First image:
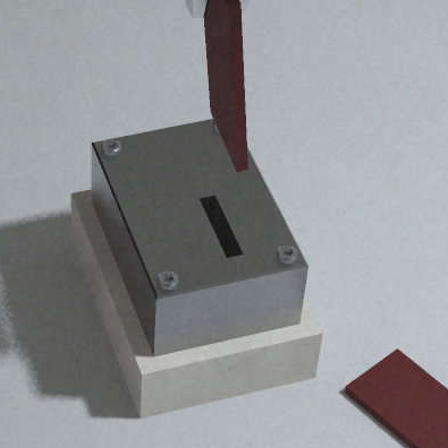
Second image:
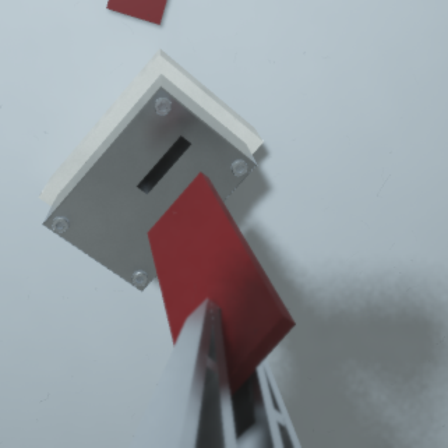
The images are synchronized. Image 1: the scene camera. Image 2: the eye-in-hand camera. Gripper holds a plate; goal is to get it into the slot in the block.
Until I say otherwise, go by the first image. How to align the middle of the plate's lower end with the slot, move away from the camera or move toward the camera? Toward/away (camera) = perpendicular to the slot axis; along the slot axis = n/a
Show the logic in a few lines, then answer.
The first image: tip at (229, 140), slot at (220, 226)
The second image: tip at (177, 205), slot at (163, 165)
Let g be the gap along the axis, d the offset away from the first image's camera, and s the offset to the right in the first image
s ≈ 0.2 mm
In the first image it looks 26.3 mm out along the axis: 0.69 g + 0.72 d = 26.3
In the second image it looks 4.4 mm across the axis (right is positive): -0.89 d - 0.46 s = 4.4
Solving: g = 43.4 mm, d = -5.0 mm
So: away
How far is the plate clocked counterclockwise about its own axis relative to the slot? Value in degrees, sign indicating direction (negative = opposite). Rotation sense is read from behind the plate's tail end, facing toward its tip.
-1
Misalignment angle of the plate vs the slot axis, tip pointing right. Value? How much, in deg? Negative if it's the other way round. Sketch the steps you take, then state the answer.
Tip at (229, 140)
50 mm back along its center line: (222, 25)
If it were straight, that would be at (240, 11)
The difference has a component of 16.5 px left
At about 3.55 px/mm, that's 16.5 / 3.55 = 4.6 mm
Its tail end leans asin(4.6 / 50) = 5° that way, so its tip points right
So: 5
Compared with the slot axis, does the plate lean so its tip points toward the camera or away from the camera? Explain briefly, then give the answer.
Tip at (229, 140)
50 mm back along its center line: (222, 25)
If it were straight, that would be at (240, 11)
The difference has a component of 13.3 px toward the camera
At about 2.26 px/mm, that's 13.3 / 2.26 = 5.9 mm
Its tail end leans asin(5.9 / 50) = 7° that way, so its tip points away from the camera
So: away
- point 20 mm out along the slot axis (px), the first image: (224, 183)
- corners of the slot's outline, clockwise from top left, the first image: (199, 198), (215, 195), (243, 254), (226, 258)
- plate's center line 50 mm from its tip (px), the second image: (217, 304)
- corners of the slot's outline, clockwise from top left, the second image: (181, 135), (191, 143), (147, 194), (136, 186)
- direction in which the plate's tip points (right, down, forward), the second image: [-0.26, -0.27, 0.93]
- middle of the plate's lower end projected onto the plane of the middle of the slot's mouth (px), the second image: (174, 159)
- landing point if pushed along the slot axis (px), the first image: (220, 237)
